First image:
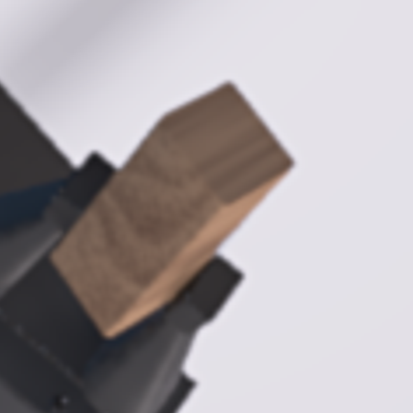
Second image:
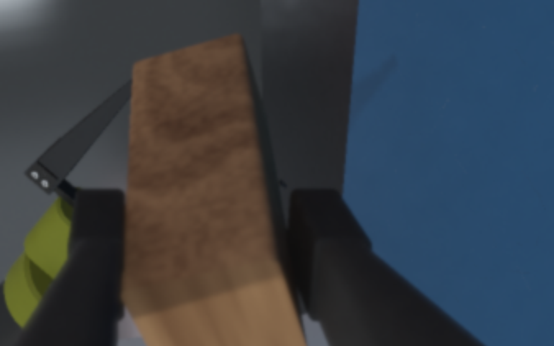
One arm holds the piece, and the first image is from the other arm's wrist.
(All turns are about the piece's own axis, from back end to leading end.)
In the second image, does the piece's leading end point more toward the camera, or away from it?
Away
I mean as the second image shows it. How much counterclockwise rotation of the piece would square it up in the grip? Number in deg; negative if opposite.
-19
